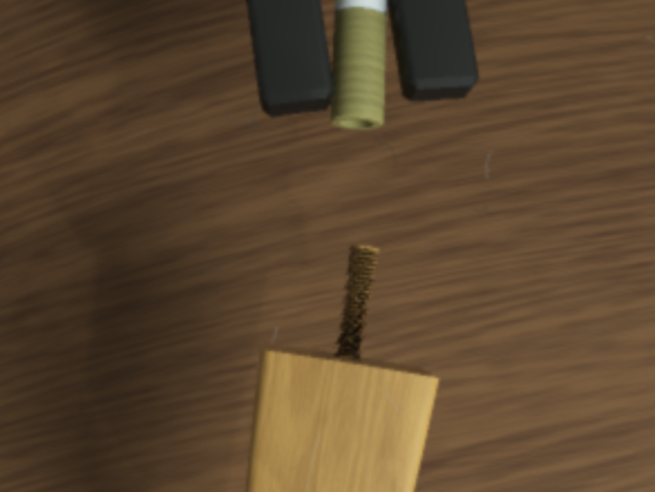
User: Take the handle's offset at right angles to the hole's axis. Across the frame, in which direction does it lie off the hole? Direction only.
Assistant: right

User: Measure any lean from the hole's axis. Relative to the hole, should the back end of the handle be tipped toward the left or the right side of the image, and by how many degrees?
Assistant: Toward the right side, 6 degrees

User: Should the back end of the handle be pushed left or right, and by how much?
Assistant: Right, 6°

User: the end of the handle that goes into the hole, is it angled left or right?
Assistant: right
